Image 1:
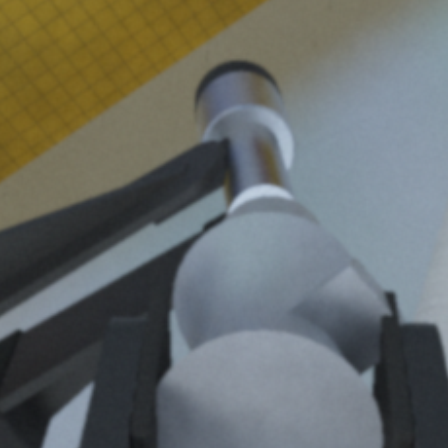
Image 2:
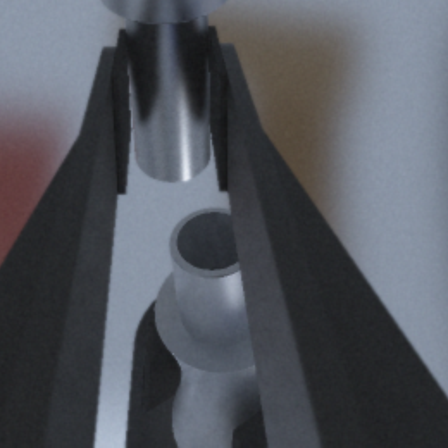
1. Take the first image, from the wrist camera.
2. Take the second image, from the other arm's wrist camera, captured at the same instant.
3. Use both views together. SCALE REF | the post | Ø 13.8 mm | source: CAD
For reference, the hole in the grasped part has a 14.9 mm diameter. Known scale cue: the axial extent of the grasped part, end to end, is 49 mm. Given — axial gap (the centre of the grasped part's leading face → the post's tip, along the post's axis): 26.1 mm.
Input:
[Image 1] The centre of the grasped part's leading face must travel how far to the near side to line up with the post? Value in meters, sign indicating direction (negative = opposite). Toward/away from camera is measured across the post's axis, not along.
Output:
-0.0080
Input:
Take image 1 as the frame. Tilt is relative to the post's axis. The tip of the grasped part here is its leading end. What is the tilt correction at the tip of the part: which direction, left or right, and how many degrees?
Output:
Left, 7°
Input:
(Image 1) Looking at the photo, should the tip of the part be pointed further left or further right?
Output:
It should be pointed further left.
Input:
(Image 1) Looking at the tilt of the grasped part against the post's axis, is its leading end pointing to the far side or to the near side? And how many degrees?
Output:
far side, 2°
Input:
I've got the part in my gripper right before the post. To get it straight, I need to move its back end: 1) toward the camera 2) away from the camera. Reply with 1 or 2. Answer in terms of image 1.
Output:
2
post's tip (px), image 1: [263, 219]
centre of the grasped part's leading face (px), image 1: [271, 246]
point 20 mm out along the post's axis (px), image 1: [275, 271]
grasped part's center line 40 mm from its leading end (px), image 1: [265, 392]
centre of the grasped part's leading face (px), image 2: [212, 239]
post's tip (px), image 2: [172, 153]
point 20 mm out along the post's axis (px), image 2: [176, 232]
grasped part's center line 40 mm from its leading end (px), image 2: [230, 383]
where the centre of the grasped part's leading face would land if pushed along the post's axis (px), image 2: [211, 138]
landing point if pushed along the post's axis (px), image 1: [256, 180]
